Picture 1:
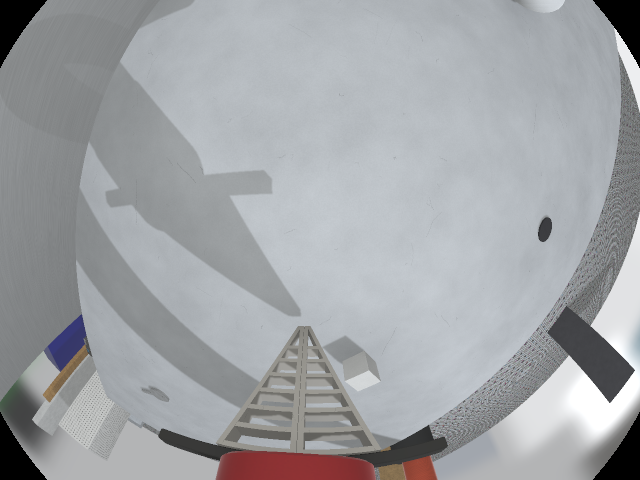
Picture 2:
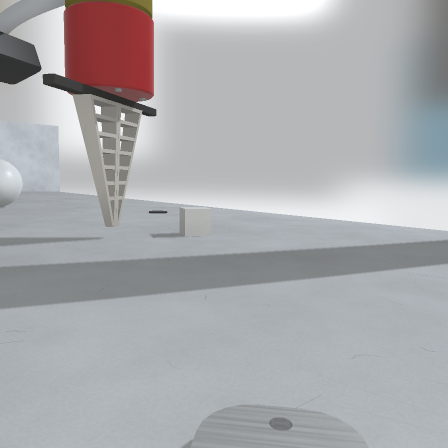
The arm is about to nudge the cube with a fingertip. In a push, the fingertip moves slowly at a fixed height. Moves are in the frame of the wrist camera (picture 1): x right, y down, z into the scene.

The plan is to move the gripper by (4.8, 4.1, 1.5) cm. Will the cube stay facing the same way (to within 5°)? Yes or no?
No
